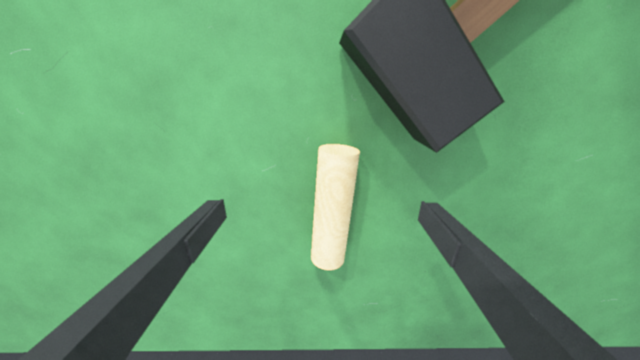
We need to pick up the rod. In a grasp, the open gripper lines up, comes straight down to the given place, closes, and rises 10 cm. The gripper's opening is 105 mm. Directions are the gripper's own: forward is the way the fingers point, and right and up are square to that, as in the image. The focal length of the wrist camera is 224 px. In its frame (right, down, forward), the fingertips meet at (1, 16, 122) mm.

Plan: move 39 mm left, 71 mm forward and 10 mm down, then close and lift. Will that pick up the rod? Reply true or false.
false

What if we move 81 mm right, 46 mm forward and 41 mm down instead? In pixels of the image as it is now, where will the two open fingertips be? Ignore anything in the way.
(357, 224) and (489, 226)

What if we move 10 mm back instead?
(217, 217) and (426, 220)

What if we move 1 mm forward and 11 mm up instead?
(223, 189) and (422, 191)

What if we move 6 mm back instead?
(221, 213) and (423, 216)
